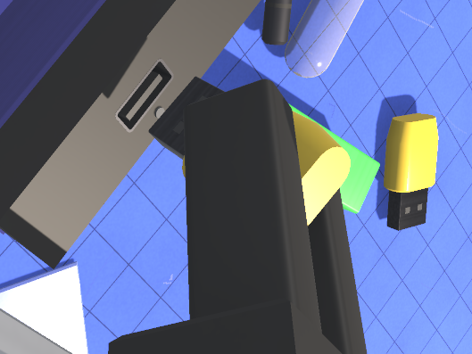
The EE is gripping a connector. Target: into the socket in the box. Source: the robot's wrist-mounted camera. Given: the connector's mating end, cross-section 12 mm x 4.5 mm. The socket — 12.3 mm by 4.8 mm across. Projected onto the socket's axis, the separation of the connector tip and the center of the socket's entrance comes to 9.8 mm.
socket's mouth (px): [144, 95]
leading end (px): [178, 110]
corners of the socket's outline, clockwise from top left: [159, 60], [172, 76], [130, 130], [116, 115]
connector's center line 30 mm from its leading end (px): [301, 185]
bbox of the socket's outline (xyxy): [116, 60, 172, 130]
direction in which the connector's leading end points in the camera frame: [-0.52, -0.33, 0.79]
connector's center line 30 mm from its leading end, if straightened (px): [324, 175]
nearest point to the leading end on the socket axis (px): [183, 112]
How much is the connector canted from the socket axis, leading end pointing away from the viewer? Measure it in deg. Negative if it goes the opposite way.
7
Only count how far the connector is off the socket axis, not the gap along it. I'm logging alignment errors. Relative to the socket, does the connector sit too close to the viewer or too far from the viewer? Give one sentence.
It sits too close to the viewer.
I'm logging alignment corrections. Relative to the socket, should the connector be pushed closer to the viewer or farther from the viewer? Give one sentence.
It should be pushed farther from the viewer.
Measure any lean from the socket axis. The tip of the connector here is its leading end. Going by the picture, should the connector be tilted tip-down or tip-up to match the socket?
tip-down
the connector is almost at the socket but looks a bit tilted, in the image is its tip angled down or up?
its tip is angled up.
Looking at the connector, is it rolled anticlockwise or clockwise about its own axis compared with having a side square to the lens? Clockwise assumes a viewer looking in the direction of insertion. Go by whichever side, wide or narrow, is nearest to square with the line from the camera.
clockwise
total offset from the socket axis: 1.3 mm
